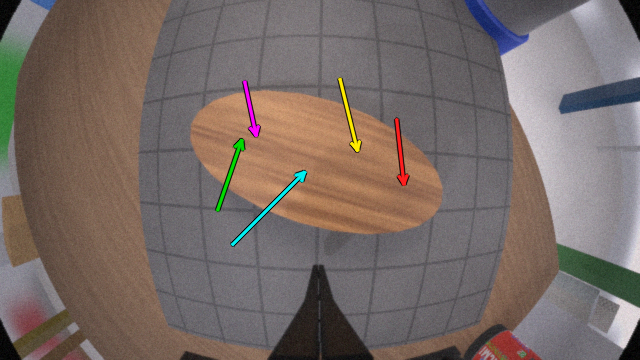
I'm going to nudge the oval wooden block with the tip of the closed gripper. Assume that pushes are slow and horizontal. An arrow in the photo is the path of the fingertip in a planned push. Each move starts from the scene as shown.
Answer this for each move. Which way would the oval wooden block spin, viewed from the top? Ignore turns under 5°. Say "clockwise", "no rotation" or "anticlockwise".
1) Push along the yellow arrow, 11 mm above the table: clockwise
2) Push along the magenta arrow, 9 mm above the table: anticlockwise
